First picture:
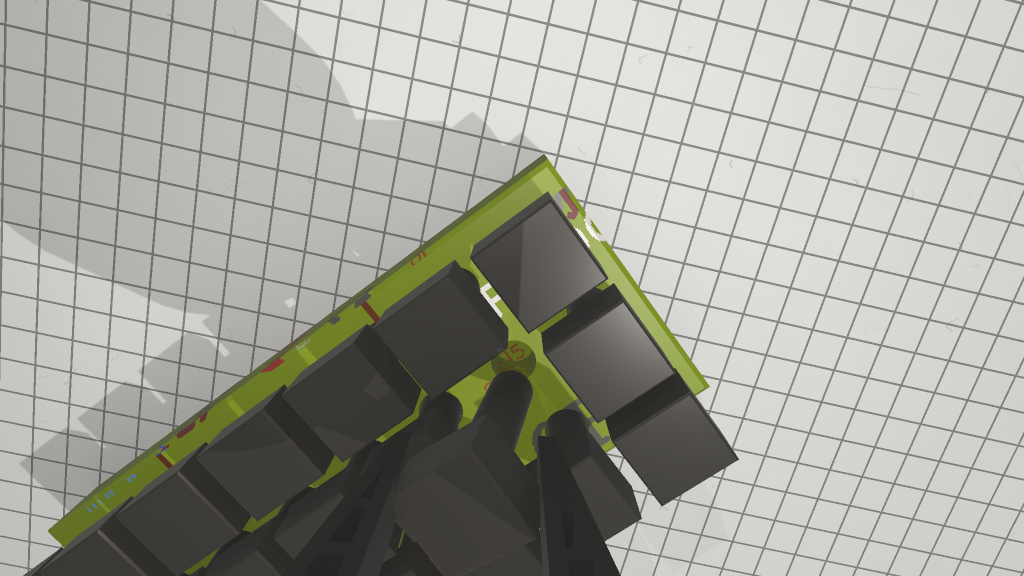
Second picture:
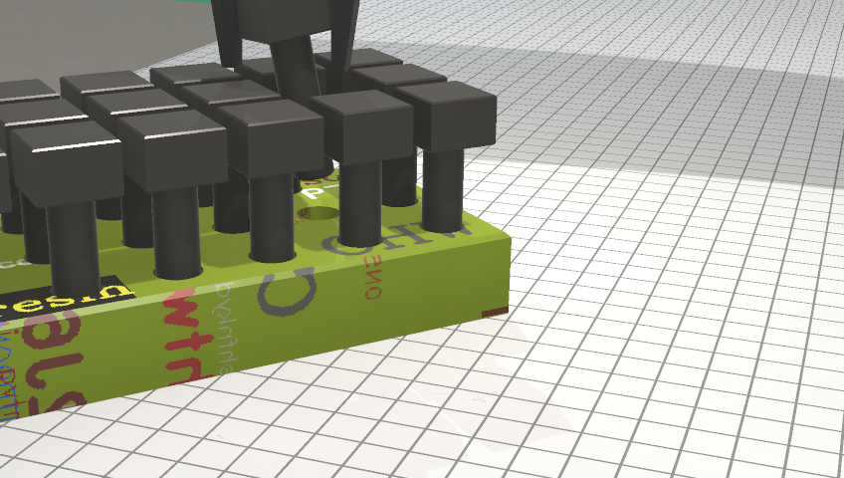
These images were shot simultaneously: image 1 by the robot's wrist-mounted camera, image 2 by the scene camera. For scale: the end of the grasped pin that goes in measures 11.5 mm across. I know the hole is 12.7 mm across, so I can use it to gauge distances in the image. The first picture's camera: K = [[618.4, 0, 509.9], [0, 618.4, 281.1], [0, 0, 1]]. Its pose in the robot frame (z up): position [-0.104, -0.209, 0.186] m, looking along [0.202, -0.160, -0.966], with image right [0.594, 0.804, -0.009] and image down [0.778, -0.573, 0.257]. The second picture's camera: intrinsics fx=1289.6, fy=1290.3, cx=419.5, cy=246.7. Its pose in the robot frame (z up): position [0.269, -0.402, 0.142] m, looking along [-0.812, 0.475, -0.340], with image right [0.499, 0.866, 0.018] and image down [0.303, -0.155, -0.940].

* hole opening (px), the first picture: (513, 361)
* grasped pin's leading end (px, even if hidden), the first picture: (511, 389)
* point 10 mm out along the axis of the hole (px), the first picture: (513, 376)
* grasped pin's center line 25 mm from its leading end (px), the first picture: (492, 437)
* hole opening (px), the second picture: (318, 213)
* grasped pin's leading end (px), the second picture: (314, 175)
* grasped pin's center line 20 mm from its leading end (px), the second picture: (302, 106)
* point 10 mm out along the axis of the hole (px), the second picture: (318, 179)
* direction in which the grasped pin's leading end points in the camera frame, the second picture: [0.15, 0.93, 0.32]
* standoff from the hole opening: 12.3 mm
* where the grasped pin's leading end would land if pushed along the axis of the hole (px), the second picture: (315, 216)
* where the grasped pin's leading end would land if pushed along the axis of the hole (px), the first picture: (512, 371)
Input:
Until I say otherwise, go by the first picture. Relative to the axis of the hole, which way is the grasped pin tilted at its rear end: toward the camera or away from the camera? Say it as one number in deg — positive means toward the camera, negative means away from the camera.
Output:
0
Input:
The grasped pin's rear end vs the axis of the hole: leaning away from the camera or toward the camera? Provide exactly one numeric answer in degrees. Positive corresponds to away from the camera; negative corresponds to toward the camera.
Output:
0
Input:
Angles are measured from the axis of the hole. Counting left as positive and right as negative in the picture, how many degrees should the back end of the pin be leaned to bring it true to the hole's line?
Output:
-10°
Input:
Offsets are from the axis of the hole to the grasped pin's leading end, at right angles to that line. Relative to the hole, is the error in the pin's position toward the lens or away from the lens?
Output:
Away from the lens
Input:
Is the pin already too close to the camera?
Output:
No
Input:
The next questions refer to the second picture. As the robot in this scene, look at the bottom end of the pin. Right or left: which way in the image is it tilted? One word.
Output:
right
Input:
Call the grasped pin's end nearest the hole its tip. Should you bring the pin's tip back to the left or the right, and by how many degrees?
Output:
The left, 10°
